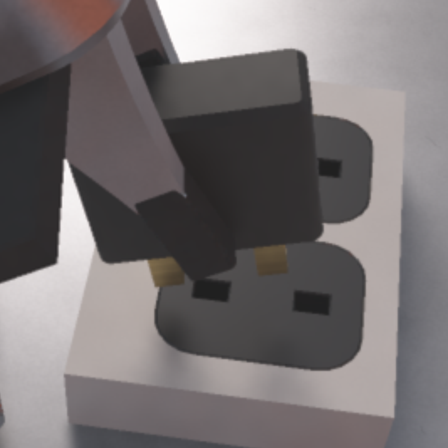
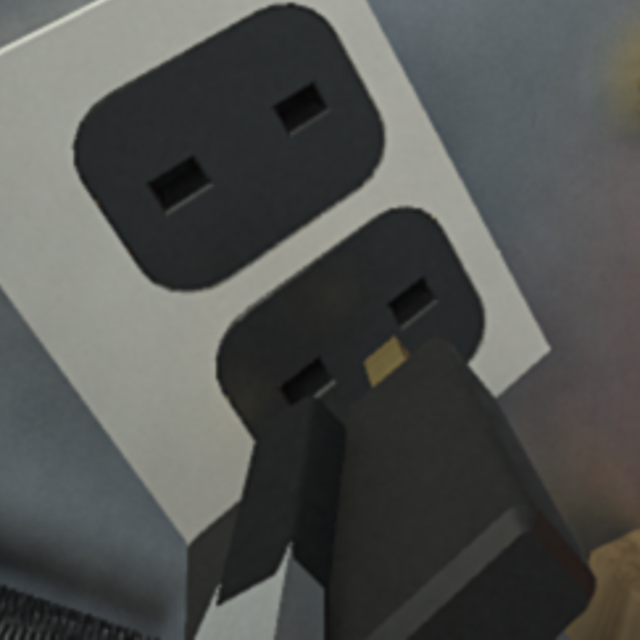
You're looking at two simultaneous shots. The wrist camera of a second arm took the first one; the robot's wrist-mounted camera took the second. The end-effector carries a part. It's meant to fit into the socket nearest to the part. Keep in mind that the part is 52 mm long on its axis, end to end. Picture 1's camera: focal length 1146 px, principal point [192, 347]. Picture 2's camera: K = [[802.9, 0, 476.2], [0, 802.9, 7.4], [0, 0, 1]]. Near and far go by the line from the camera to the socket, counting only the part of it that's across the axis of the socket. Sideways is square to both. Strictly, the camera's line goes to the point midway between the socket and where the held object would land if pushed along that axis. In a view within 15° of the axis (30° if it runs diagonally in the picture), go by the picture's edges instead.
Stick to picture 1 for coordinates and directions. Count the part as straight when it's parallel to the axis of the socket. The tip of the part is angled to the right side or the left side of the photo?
It is angled to the right side.
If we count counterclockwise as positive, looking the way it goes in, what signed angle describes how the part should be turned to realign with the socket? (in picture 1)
-9°
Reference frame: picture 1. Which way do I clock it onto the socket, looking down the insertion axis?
Clockwise
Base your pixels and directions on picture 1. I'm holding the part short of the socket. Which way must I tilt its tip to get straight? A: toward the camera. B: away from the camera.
A
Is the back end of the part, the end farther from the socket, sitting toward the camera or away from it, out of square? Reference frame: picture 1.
Toward the camera
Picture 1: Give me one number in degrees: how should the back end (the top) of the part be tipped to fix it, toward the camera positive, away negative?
-2°
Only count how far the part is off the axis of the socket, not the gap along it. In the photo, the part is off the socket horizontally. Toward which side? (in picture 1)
The left side
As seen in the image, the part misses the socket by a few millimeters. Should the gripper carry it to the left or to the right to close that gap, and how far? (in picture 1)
To the right, 9.2 mm
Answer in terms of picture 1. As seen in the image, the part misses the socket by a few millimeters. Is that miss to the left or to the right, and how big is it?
To the left, 9.2 mm
